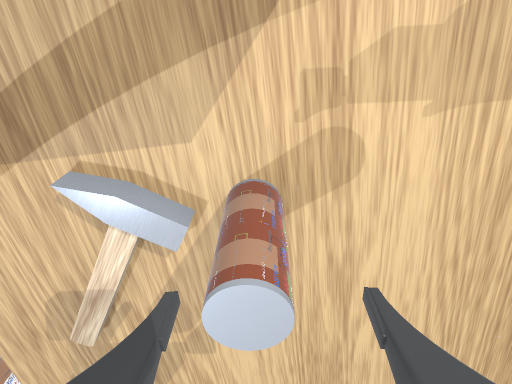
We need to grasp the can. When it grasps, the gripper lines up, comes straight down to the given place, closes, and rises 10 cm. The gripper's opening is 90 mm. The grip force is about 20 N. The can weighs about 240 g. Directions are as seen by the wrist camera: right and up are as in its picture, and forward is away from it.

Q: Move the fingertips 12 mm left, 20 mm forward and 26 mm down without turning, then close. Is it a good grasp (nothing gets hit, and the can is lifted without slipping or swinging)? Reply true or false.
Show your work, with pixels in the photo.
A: Open fingertips: (166, 330) and (327, 328)
Their height above the table: 139 mm
Way in: clear.
Between the pads: nothing. They close 5 mm short of it.
Answer: false
